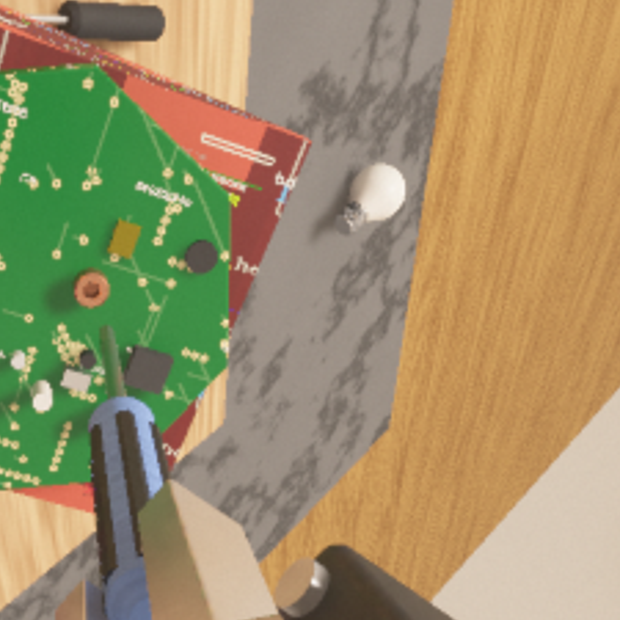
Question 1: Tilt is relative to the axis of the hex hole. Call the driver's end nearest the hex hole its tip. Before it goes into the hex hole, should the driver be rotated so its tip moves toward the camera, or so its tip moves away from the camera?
It should be rotated so its tip moves toward the camera.
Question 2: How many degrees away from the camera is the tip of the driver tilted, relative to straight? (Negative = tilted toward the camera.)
2°
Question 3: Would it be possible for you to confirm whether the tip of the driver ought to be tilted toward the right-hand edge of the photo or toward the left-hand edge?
It ought to be tilted toward the left-hand edge.
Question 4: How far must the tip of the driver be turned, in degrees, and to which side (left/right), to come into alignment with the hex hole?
2 degrees, left
